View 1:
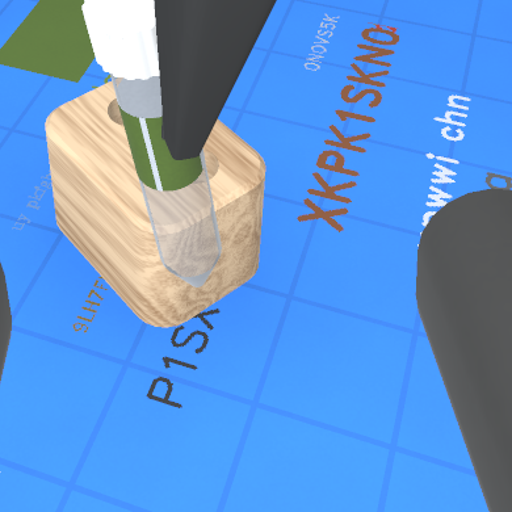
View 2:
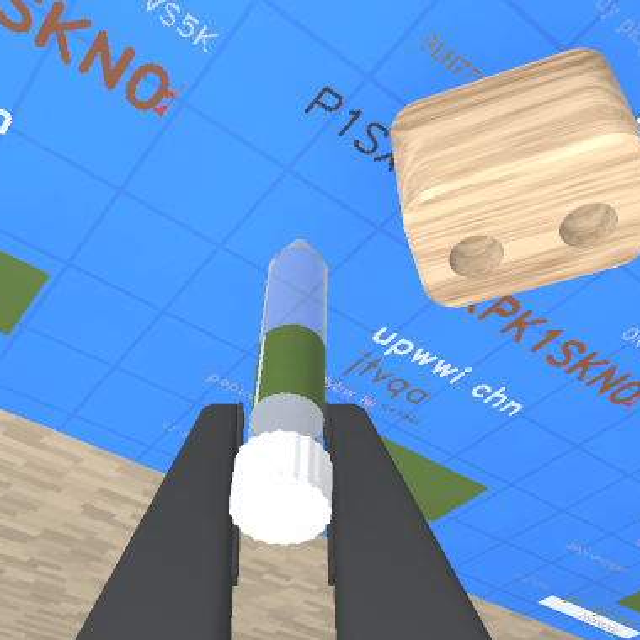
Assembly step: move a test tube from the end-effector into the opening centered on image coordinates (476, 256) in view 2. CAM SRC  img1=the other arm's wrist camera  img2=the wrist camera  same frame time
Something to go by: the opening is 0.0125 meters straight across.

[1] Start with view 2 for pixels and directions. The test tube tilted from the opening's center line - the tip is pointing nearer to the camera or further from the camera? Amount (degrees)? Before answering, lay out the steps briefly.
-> If it were straight, the test tube would be seen about 40° from end-on
It's seen about 30° from end-on
Its tail end leans 40 - 30 = 10° nearer to the camera, so its tip points further from the camera
Answer: 10 degrees further

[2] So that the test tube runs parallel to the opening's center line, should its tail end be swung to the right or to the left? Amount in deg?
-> 1 degree right

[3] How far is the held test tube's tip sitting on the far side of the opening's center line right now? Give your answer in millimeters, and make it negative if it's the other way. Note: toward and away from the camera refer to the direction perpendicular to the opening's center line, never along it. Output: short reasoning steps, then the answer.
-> View 2: tip at [300, 245], opening at [476, 256]
View 1: tip at [197, 280], opening at [192, 164]
Let g be the gap along the axis, d the offset away from view 2's camera, and s the offset to the right in view 2
s ≈ -37.8 mm
In view 2 it looks -11.4 mm out along the axis: 0.67 g + 0.73 d + 0.1 s = -11.4
In view 1 it looks 1.2 mm across the axis (right is positive): 0.87 d - 0.49 s = 1.2
Solving: g = 10.3 mm, d = -19.9 mm
Answer: -19.9

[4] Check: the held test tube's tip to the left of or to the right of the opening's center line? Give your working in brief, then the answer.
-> Tip at [300, 245], opening at [476, 256]
Gap along the axis ≈ 10.5 mm
Pushed straight in, it lands at [299, 214]
Its miss has a component of 170.0 px to the left
Scale that way ≈ 4.5 px/mm
Offset = 170.0 / 4.5 = 37.8 mm
Answer: left
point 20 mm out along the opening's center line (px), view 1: [193, 102]
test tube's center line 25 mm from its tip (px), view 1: [180, 204]
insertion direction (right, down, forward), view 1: [0.00, 0.79, 0.61]
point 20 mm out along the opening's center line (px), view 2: [489, 318]
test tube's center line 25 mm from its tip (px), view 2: [294, 313]
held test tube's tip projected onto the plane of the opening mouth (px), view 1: [197, 313]

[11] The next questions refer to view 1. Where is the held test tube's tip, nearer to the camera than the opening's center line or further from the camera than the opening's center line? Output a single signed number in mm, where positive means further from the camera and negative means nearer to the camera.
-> -42.6

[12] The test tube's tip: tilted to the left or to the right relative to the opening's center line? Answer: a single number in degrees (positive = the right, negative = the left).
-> 8

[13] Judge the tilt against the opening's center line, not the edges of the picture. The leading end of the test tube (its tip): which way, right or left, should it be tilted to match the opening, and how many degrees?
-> Left, 8°
